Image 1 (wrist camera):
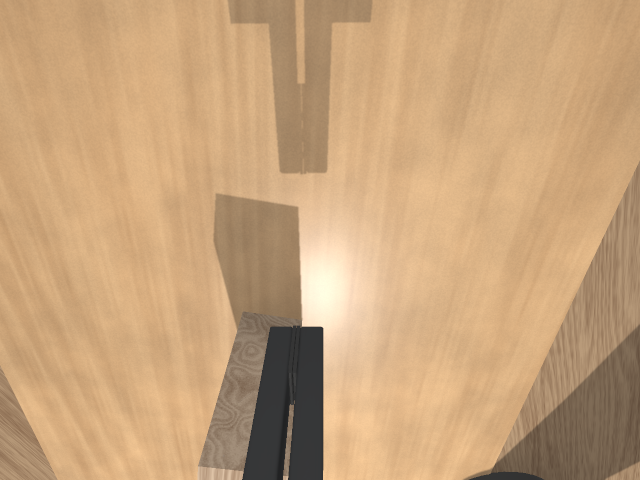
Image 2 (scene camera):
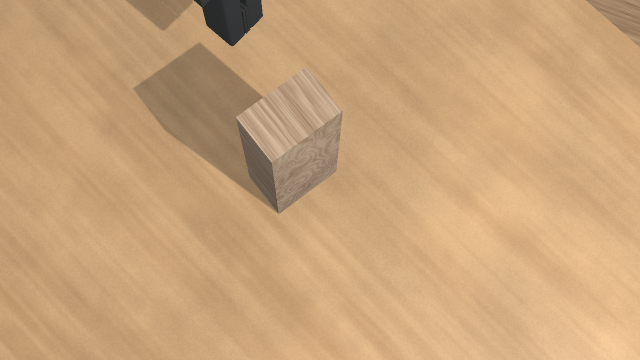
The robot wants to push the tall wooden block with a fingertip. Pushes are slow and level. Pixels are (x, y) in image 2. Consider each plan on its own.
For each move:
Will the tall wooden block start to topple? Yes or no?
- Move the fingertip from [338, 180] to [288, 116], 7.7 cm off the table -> Yes
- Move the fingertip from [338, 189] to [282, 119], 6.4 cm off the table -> Yes
